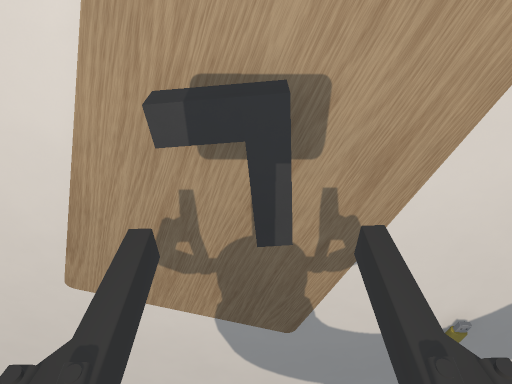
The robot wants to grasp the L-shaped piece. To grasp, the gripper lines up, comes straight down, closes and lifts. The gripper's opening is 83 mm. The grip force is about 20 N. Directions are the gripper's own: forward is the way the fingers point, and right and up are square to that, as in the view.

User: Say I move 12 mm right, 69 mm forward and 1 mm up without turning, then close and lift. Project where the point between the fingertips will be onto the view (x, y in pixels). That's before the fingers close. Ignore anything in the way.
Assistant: [276, 155]

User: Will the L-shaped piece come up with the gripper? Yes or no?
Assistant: Yes
